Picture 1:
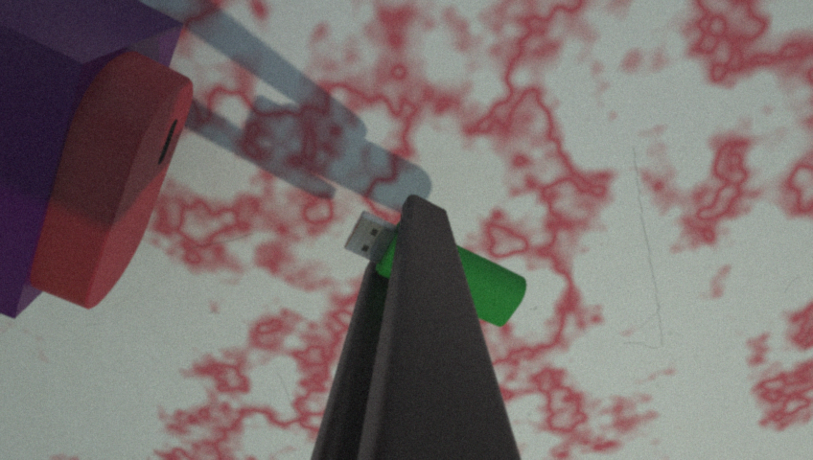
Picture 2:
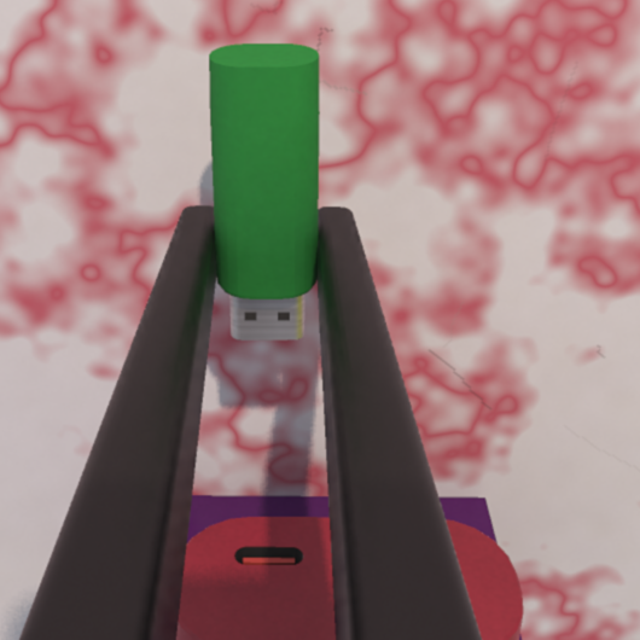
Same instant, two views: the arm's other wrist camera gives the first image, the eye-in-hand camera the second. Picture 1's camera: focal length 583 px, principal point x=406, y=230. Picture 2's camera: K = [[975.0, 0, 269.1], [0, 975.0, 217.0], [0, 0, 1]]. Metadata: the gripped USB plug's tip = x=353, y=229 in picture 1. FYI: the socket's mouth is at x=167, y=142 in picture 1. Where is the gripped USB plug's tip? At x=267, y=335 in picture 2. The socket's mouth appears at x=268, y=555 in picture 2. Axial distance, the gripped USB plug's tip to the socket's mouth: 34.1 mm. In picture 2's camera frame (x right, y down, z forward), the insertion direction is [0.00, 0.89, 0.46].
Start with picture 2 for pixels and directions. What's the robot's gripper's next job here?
It's lined up and straight, so guide it straight in.
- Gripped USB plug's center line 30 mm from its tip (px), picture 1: x=497, y=296
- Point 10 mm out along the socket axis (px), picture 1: x=224, y=168
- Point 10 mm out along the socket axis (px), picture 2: x=268, y=496
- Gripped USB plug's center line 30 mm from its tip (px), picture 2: x=264, y=81
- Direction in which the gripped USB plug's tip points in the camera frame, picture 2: [0.01, 0.89, 0.46]
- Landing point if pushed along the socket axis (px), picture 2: x=268, y=556
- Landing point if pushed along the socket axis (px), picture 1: x=167, y=142
